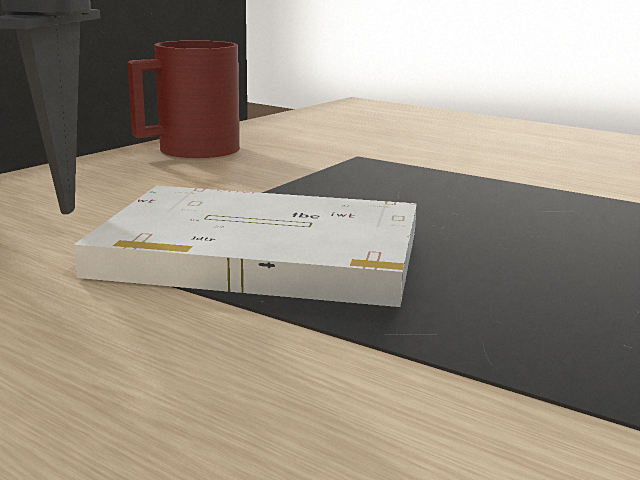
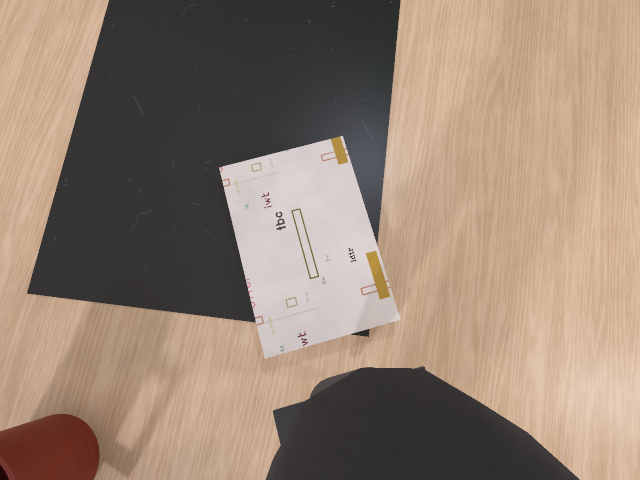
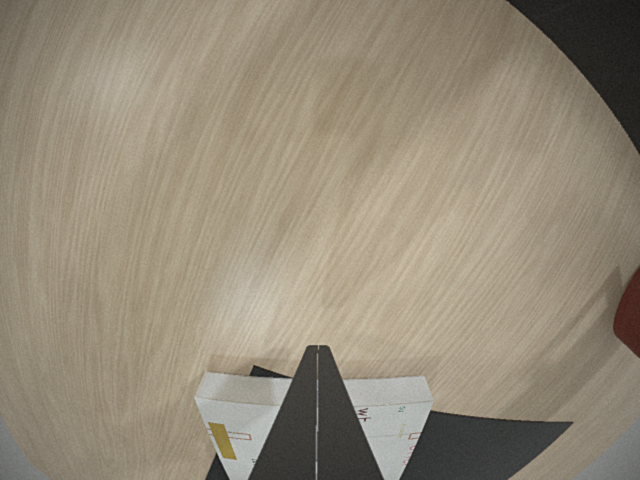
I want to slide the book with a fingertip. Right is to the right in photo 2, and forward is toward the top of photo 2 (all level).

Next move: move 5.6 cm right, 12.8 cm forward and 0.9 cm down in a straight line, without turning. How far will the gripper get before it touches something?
About 4.6 cm
